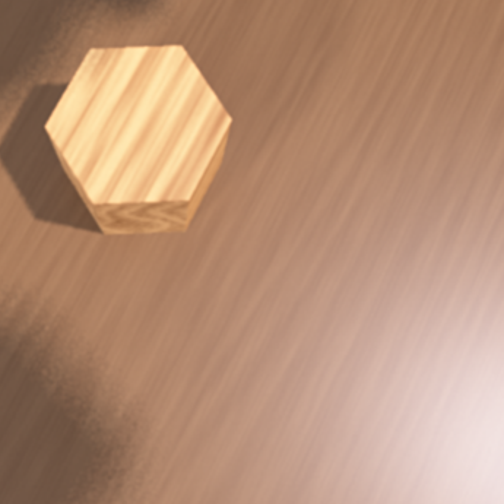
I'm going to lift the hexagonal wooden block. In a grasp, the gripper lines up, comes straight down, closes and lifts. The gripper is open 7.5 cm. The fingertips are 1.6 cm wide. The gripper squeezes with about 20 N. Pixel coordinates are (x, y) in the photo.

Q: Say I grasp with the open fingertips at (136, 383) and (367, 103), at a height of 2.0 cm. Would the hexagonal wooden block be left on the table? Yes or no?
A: Yes
